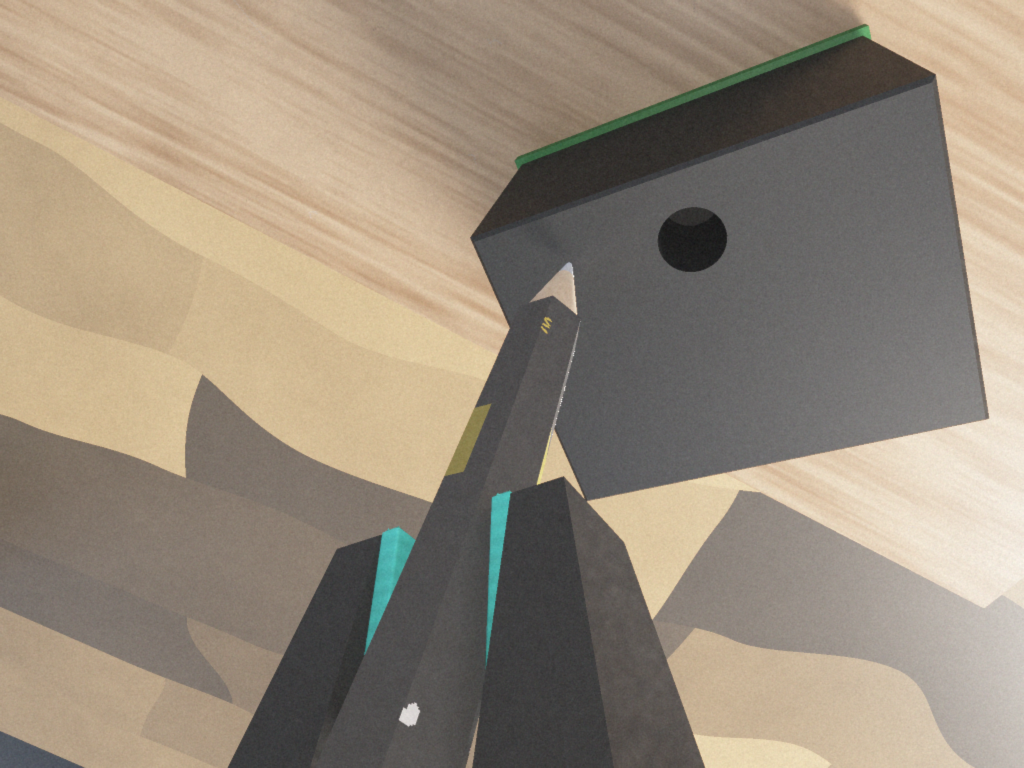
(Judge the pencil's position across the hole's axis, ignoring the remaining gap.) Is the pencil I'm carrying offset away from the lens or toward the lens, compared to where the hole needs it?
It's offset away from the lens.
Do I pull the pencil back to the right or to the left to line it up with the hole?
right
